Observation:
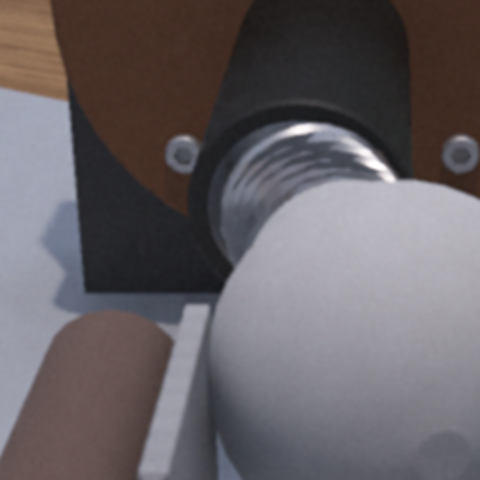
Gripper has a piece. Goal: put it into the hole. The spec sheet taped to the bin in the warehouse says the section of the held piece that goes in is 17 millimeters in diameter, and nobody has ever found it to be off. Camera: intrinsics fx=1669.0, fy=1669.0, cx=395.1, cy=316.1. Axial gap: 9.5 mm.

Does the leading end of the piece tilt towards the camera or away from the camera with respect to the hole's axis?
away

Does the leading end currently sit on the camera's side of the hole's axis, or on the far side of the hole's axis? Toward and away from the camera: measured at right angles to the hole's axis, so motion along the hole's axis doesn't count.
camera's side

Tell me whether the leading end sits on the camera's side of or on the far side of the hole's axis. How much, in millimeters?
camera's side, 4.0 mm

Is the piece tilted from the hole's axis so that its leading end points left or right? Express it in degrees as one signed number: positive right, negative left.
-13

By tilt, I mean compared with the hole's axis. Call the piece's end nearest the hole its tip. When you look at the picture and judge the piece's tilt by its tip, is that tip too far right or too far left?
The tip is too far left.

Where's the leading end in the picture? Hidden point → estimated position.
[308, 207]

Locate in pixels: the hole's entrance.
[300, 209]

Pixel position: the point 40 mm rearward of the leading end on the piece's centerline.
[411, 399]

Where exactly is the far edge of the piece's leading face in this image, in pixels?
[298, 283]

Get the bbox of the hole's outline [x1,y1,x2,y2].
[208, 122, 391, 293]

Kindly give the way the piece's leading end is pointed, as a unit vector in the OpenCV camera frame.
[-0.23, -0.40, 0.89]

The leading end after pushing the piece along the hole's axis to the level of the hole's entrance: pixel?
[313, 172]

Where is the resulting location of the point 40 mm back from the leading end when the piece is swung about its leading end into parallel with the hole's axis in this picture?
[281, 406]
